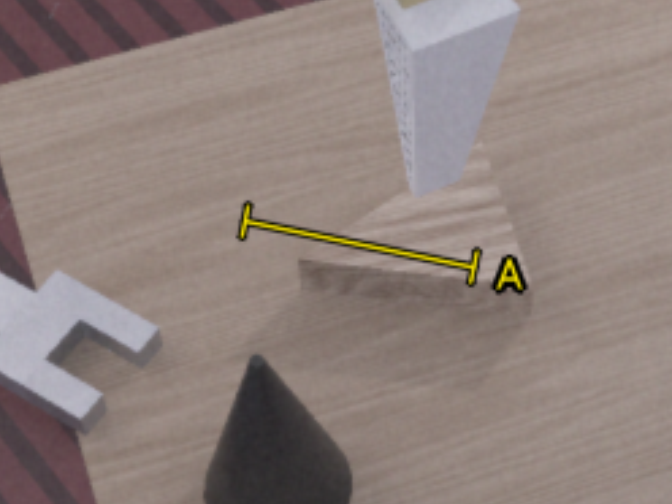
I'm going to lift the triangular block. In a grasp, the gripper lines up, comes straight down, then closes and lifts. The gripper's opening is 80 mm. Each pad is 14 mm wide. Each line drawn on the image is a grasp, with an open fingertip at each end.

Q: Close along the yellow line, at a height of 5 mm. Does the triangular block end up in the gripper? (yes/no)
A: no
